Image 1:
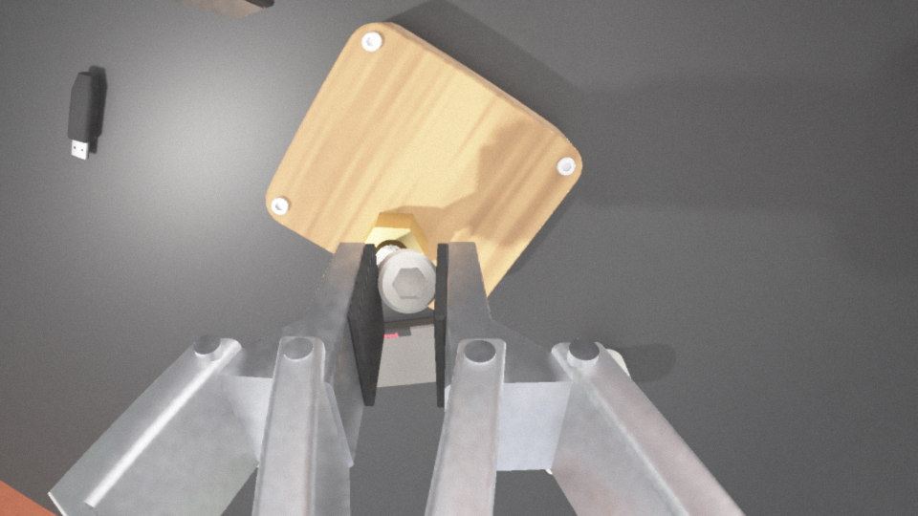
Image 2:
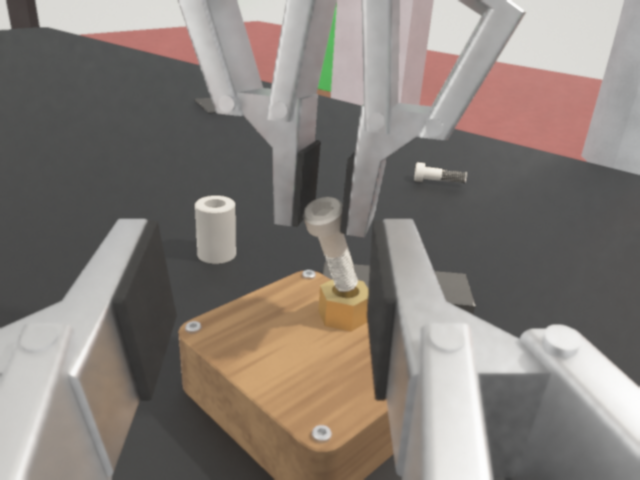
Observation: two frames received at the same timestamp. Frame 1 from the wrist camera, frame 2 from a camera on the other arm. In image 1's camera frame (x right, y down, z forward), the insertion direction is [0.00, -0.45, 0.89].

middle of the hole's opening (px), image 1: [391, 255]
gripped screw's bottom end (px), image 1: [390, 259]
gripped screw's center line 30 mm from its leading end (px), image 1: [407, 280]
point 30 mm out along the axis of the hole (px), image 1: [376, 317]
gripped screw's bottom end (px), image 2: [346, 283]
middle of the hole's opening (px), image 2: [345, 290]
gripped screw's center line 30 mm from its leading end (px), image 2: [325, 217]
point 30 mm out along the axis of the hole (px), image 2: [353, 210]
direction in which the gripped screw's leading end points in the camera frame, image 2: [0.25, 0.71, 0.65]
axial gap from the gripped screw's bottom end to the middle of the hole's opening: 3.2 mm
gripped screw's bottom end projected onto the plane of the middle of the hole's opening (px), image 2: [345, 291]
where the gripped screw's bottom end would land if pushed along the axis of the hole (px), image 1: [391, 254]
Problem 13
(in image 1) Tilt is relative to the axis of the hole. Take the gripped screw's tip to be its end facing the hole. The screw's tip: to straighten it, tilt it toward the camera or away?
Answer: Toward, by 21°.
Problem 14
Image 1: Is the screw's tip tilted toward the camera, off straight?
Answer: No.
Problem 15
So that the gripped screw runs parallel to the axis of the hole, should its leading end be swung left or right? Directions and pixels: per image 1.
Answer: right
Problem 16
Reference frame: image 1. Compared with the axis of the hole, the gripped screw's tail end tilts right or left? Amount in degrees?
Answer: right, 8°
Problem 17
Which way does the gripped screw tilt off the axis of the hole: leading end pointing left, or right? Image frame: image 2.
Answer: right
